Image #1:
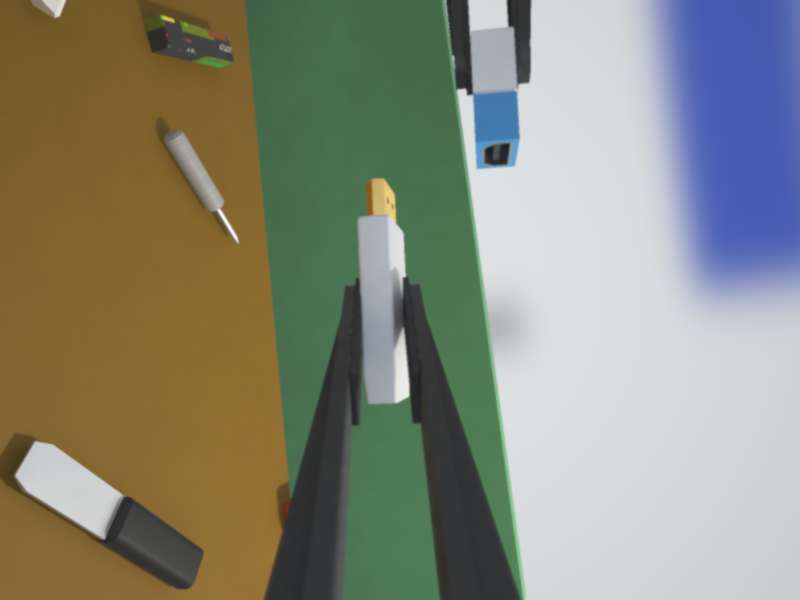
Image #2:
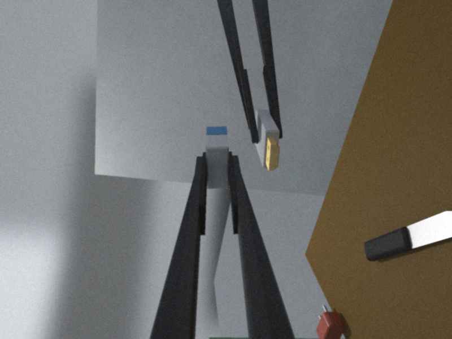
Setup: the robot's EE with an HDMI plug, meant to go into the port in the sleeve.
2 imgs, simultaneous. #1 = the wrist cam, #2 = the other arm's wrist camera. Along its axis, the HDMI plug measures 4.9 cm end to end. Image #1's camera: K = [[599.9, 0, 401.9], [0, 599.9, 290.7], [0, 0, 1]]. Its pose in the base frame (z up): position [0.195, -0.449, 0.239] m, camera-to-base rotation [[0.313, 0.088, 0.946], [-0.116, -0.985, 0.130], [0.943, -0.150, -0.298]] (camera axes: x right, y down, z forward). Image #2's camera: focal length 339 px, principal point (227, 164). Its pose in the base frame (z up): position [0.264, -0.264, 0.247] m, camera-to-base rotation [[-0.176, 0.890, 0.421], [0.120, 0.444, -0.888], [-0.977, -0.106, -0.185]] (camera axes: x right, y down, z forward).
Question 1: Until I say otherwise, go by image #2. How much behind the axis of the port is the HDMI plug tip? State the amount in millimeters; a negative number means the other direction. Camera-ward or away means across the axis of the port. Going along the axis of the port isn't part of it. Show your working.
Image #2: tip at (274, 157), port at (217, 145)
Image #1: tip at (379, 186), port at (496, 155)
Let g be the gap along the axis, d the offset away from image #2's camera, and s the offset to the right in image #2
s ≈ 24.8 mm
In image #2 it looks -6.3 mm out along the axis: 0.38 g - 0.9 d + 0.19 s = -6.3
In image #1 it looks 4.9 mm out along the axis: 0.95 g + 0.3 d - 0.08 s = 4.9
Solving: g = 3.0 mm, d = 13.5 mm
=> 13.5
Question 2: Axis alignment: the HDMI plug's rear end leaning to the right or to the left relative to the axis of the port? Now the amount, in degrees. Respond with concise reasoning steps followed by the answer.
Tip at (274, 157)
30 mm back along its center line: (264, 135)
If it were straight, that would be at (265, 135)
The difference has a component of 0.7 px to the left
At about 1.81 px/mm, that's 0.7 / 1.81 = 0.4 mm
Its rear end leans asin(0.4 / 30) = 1° that way, so its tip points to the right
=> Left, 1°
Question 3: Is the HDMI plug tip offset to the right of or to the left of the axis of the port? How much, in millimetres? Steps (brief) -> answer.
Tip at (274, 157), port at (217, 145)
Gap along the axis ≈ 2.8 mm
Pushed straight in, it lands at (275, 160)
Its miss has a component of 53.7 px to the right
Scale that way ≈ 2.17 px/mm
Offset = 53.7 / 2.17 = 24.7 mm
=> Right, 24.7 mm
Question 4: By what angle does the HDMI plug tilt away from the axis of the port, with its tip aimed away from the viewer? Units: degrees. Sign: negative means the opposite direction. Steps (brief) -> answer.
Tip at (274, 157)
30 mm back along its center line: (264, 135)
If it were straight, that would be at (265, 135)
The difference has a component of 0.1 px away from the viewer
At about 1.67 px/mm, that's 0.1 / 1.67 = 0.1 mm
Its rear end leans asin(0.1 / 30) = 0° that way
=> 0
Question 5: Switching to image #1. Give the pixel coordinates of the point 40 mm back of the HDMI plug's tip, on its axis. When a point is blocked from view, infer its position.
(387, 358)
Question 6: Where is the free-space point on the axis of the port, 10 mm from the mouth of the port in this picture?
(499, 200)
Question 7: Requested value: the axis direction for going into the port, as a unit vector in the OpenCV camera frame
[-0.04, -0.99, 0.10]
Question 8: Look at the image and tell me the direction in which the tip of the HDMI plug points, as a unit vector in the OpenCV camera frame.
[-0.05, -0.99, 0.10]
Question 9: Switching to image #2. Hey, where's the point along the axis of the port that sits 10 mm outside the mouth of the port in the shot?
(216, 137)
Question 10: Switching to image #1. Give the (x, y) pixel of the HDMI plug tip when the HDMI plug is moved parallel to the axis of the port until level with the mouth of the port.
(379, 174)
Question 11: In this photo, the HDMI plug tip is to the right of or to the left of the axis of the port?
Left
